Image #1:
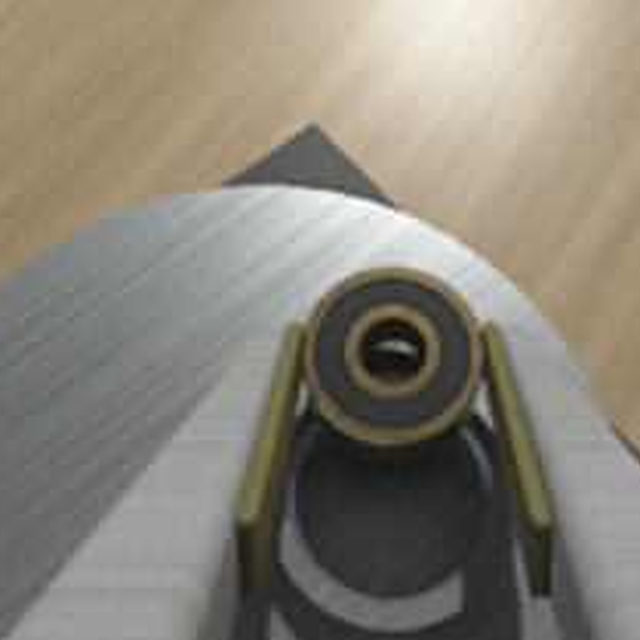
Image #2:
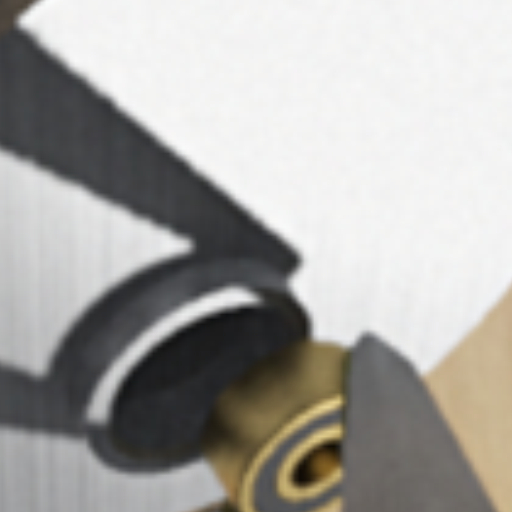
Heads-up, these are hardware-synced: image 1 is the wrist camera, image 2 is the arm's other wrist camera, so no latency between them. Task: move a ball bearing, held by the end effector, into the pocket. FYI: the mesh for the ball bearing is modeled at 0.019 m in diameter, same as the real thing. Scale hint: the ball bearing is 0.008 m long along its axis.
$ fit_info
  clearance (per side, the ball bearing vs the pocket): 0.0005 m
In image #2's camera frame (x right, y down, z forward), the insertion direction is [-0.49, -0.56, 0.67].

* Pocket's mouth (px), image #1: (390, 493)
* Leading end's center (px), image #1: (392, 374)
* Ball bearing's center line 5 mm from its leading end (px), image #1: (392, 359)
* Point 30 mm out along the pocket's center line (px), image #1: (402, 404)
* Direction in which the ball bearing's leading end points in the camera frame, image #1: [0.02, 0.52, 0.86]
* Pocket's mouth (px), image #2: (203, 383)
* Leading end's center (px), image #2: (280, 407)
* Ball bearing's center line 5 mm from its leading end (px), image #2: (304, 442)
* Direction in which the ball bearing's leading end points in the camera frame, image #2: [-0.50, -0.53, 0.69]
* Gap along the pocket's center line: 1 mm
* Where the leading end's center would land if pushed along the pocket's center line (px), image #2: (277, 404)
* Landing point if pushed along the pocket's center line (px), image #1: (392, 375)

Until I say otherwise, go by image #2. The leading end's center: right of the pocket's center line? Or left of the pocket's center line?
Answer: Right

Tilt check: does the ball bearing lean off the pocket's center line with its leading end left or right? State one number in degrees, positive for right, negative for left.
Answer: -1.3

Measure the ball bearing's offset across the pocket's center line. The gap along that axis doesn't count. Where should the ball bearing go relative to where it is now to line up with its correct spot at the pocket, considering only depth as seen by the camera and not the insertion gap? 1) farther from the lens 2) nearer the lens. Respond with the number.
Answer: 2

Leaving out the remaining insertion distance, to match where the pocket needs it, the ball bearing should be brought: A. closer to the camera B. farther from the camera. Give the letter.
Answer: A

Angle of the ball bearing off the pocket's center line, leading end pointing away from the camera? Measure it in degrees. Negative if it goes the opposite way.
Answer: 1.7
